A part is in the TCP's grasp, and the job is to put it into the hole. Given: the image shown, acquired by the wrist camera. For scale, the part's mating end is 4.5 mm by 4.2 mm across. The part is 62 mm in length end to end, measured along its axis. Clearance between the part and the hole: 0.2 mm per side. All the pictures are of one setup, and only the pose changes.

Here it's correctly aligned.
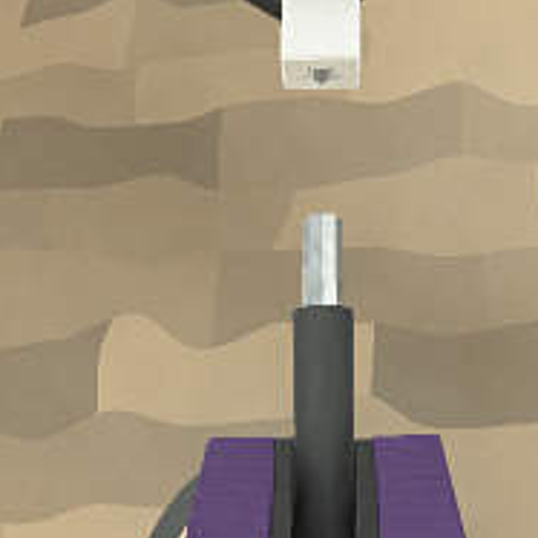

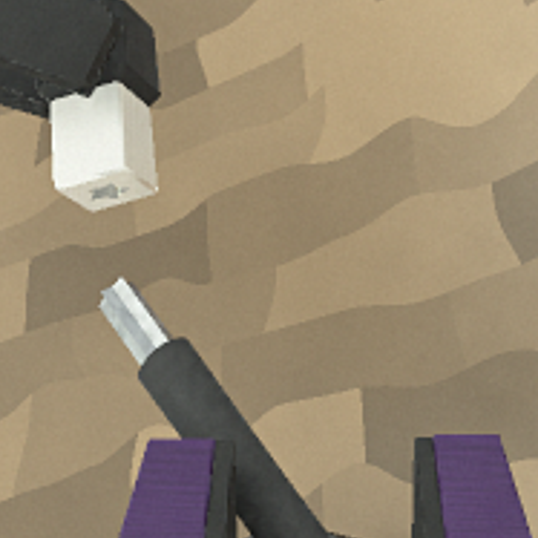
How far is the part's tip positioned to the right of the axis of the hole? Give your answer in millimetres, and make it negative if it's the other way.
-0.1
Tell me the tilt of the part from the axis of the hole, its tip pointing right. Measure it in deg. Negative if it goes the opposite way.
-27
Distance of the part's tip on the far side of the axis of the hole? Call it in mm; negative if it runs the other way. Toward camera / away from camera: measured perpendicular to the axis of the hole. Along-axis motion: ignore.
-1.1
